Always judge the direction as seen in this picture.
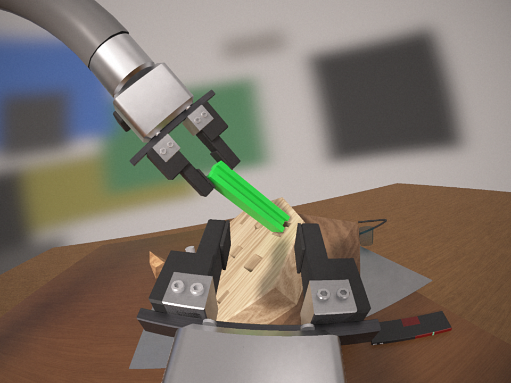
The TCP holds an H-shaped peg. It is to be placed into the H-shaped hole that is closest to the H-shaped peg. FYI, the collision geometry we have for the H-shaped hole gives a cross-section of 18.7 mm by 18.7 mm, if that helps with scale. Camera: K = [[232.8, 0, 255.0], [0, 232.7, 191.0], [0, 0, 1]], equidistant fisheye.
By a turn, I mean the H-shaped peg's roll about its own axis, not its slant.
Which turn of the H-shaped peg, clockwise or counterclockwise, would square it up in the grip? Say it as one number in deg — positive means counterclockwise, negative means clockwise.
-10

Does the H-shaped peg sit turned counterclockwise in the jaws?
yes

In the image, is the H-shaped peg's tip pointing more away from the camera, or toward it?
away
